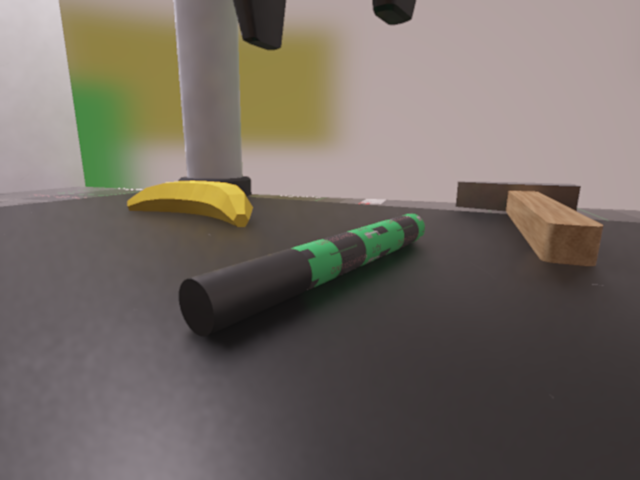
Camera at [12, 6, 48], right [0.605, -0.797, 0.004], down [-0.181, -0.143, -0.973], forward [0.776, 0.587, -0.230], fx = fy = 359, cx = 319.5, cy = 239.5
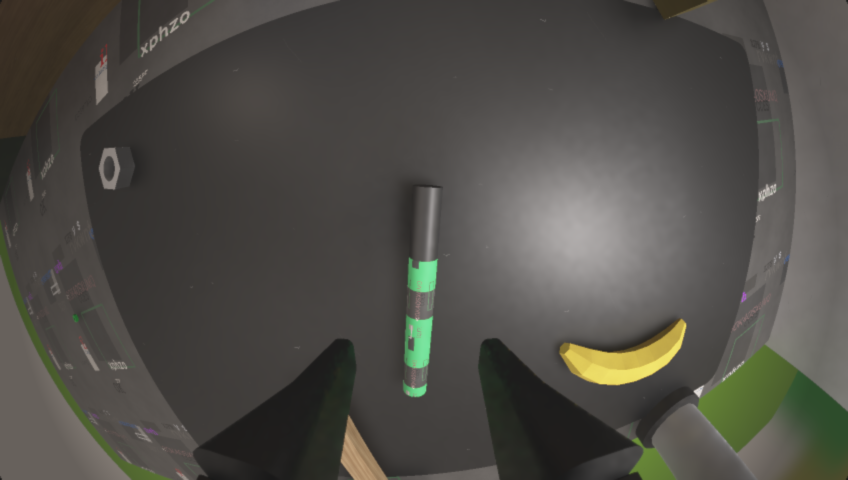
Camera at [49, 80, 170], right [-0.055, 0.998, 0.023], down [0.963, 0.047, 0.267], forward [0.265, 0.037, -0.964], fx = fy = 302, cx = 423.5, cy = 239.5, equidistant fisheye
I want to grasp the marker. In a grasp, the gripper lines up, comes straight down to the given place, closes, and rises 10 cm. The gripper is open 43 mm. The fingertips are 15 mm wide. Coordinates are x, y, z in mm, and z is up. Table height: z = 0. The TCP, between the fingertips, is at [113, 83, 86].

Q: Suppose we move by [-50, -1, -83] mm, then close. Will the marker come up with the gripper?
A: Yes.
